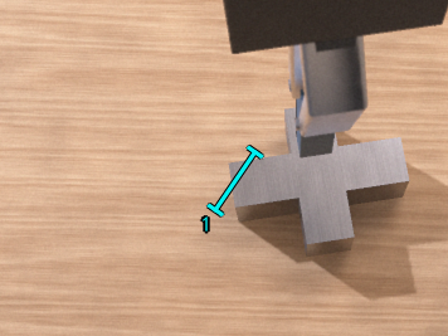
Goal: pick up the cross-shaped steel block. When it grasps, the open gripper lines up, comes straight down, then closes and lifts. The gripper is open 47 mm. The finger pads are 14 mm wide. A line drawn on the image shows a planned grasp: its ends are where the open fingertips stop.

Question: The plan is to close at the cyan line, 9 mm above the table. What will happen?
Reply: It slips out as the fingers close.
